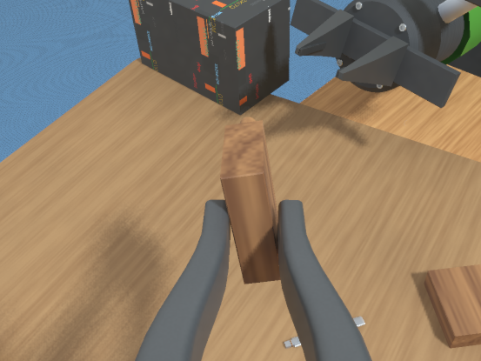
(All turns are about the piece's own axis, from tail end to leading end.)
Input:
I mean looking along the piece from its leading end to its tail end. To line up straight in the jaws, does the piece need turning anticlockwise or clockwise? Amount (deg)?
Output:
anticlockwise, 9°
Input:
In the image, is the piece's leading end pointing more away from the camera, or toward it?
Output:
away
